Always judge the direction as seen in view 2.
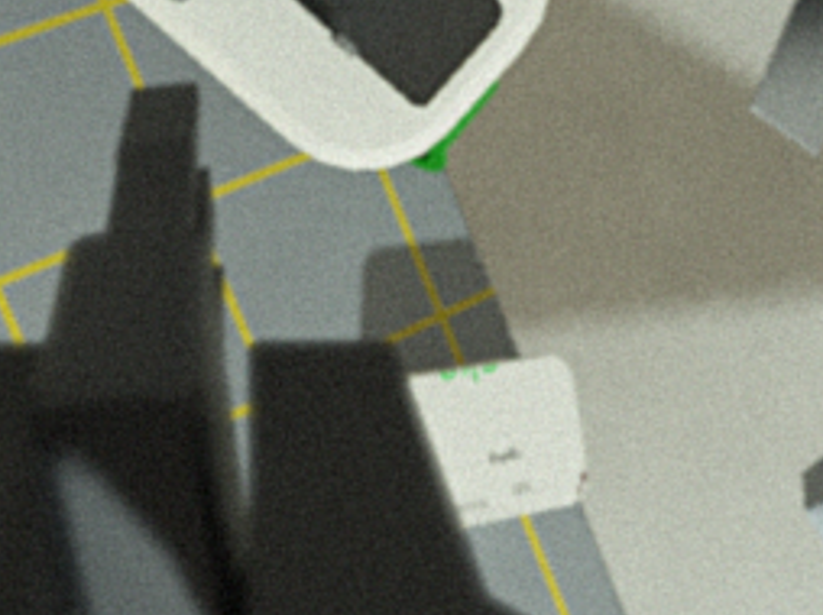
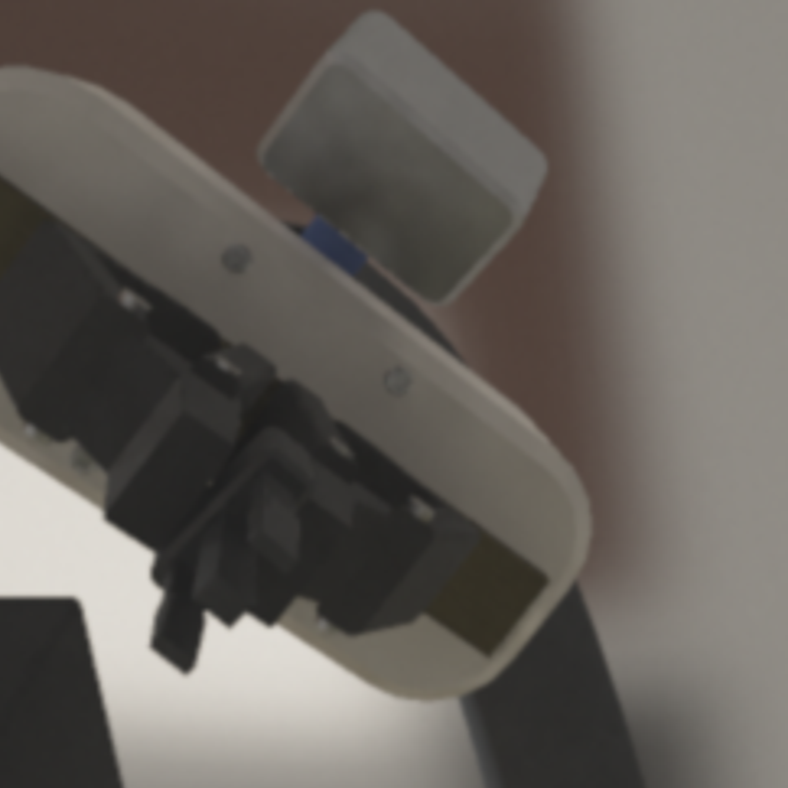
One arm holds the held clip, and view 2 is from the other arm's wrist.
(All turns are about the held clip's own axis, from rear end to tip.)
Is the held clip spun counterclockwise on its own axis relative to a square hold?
No

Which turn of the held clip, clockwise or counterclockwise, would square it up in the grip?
Counterclockwise
